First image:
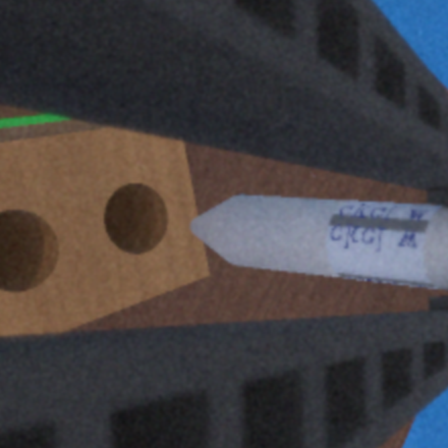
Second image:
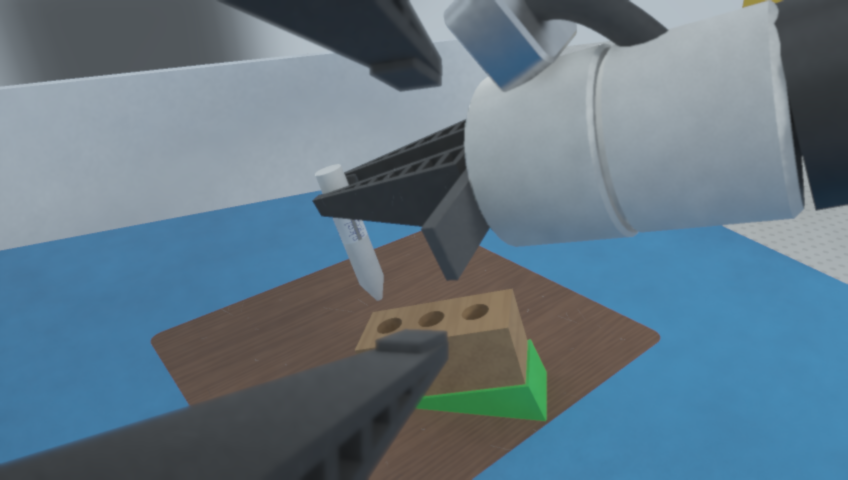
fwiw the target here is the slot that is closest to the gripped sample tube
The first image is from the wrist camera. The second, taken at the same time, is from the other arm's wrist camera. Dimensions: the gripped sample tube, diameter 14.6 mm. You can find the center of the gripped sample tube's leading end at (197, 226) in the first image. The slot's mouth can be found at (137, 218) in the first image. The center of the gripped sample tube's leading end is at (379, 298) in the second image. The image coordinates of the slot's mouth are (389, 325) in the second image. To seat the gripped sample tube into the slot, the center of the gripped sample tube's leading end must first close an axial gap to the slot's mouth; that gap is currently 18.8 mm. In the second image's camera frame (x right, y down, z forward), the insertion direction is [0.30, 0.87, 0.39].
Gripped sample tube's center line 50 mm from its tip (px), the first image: (391, 243)
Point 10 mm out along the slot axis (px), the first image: (168, 221)
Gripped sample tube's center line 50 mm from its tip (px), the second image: (349, 223)
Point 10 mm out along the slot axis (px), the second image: (383, 311)
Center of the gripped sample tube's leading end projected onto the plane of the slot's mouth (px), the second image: (389, 324)
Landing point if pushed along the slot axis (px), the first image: (137, 221)
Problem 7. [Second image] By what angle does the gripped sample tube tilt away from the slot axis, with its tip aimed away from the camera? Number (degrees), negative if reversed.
0.0
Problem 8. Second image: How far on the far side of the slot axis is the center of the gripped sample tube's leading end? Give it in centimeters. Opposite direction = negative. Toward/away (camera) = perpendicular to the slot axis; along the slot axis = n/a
+0.05
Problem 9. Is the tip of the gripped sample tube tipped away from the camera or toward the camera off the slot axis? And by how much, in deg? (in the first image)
0.0°
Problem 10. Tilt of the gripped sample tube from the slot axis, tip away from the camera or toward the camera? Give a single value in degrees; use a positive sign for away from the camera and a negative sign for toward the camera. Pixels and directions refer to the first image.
0.0
